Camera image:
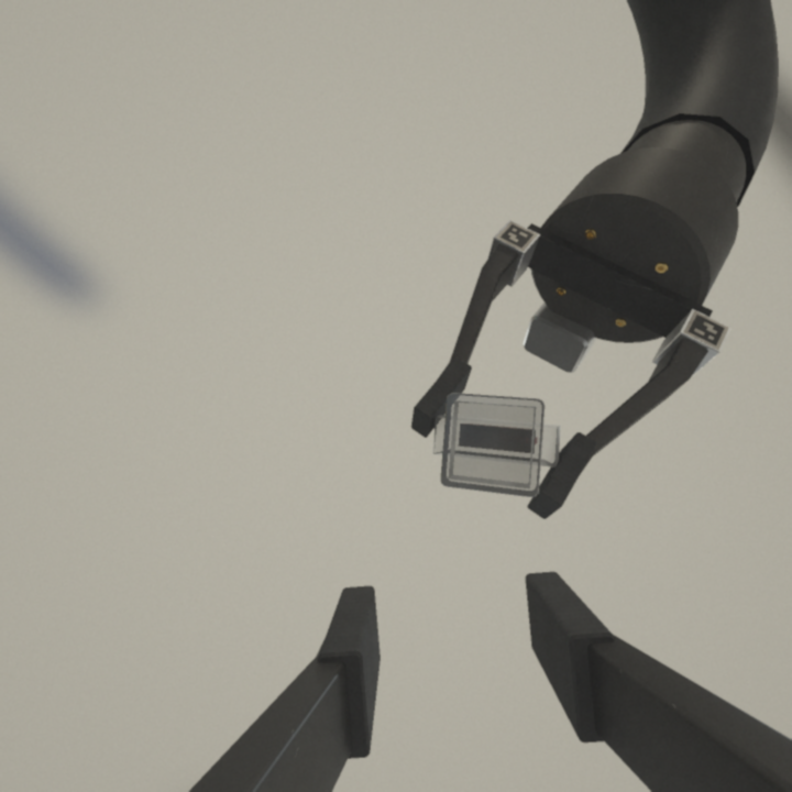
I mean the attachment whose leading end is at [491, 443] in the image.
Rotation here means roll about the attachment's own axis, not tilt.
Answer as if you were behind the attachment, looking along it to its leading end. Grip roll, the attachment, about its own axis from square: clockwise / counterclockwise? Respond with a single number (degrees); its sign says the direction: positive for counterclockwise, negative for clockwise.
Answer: -28
